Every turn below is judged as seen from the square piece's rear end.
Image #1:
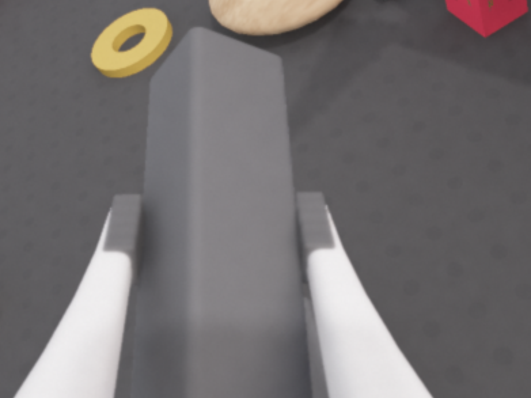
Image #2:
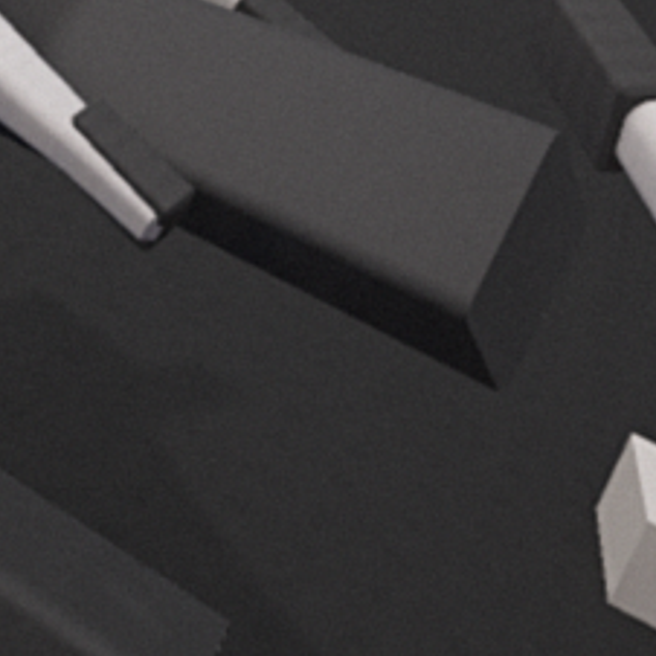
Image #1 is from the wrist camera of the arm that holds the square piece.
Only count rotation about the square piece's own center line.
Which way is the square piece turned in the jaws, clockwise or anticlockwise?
clockwise
